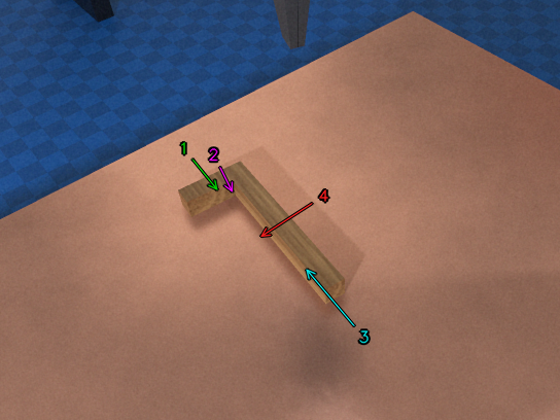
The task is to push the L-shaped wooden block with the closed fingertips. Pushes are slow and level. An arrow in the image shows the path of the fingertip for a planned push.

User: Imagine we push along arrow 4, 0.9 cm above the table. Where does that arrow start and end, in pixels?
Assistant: From (311, 203) to (261, 236)

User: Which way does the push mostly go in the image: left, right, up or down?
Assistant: left

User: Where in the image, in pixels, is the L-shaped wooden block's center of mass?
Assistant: (263, 219)

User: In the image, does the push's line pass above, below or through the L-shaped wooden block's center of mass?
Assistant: Below it

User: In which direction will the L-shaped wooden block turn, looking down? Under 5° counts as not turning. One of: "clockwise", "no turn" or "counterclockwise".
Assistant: clockwise
